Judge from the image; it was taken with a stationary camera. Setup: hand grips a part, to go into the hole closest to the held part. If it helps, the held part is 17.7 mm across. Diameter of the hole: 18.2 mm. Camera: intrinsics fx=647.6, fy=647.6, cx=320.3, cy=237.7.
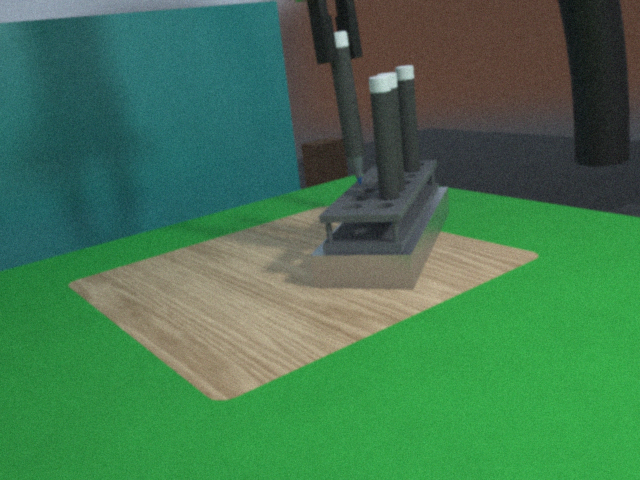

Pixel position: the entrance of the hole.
(359, 198)
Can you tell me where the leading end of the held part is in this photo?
(360, 184)
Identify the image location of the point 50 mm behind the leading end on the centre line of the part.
(351, 128)
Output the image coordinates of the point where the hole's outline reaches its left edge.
(350, 199)
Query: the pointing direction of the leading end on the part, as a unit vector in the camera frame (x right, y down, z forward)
[0.17, 0.96, 0.23]
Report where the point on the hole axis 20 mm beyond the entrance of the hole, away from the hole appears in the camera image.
(357, 176)
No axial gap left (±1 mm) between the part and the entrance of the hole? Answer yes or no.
no
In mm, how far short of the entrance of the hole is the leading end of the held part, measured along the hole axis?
13.7 mm
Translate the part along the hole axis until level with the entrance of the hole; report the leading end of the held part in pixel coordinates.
(361, 199)
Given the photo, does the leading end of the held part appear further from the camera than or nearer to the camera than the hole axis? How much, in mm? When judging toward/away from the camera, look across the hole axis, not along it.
Can't tell exactly from this view: somewhere between 10.0 mm nearer and 6.0 mm further. I'd look again from closer, or from another side.
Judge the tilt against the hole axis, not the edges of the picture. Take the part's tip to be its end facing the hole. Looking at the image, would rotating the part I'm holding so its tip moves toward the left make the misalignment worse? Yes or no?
No
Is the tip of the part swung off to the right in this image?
Yes.
